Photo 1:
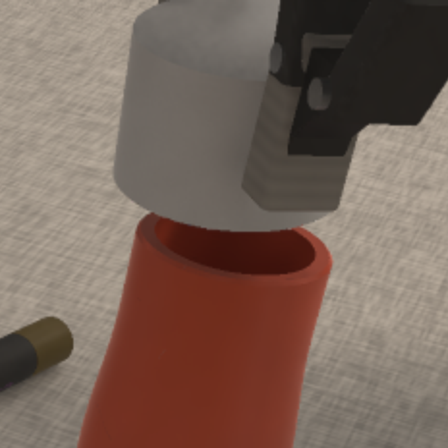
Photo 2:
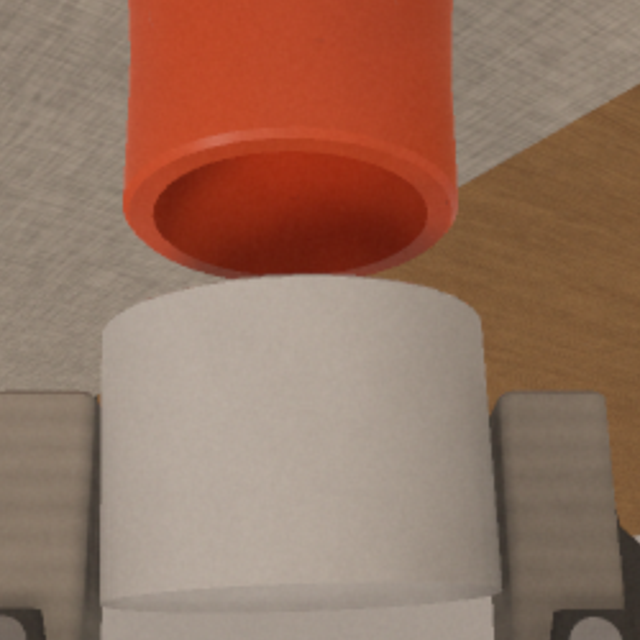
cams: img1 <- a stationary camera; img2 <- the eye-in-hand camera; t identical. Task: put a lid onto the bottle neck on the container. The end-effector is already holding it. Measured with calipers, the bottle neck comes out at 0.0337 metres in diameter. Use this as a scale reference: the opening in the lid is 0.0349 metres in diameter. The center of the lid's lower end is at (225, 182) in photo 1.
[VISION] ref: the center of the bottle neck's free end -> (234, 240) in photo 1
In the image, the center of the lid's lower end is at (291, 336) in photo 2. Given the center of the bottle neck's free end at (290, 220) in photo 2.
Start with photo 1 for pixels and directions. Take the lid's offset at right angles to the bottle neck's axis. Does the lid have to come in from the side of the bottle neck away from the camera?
No

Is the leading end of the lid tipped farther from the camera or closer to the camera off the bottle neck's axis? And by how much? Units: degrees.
Farther, 4 degrees

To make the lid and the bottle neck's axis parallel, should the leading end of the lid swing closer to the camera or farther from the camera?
Closer

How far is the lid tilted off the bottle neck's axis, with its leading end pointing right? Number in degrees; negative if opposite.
3

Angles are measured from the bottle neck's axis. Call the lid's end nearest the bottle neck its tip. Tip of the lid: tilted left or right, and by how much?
Right by 3°

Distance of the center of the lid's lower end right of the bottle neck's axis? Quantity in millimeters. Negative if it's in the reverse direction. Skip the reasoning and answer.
-3.7

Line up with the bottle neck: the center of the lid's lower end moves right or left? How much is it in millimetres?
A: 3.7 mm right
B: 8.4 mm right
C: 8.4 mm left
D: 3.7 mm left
A
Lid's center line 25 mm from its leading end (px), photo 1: (249, 42)
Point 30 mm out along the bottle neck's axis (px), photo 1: (275, 75)
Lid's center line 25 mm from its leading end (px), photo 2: (300, 587)
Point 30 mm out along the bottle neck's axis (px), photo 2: (289, 513)
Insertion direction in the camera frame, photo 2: [0.00, -0.94, 0.34]
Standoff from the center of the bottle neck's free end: 10.9 mm
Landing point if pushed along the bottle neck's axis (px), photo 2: (291, 238)
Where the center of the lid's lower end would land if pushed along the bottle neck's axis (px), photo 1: (211, 240)
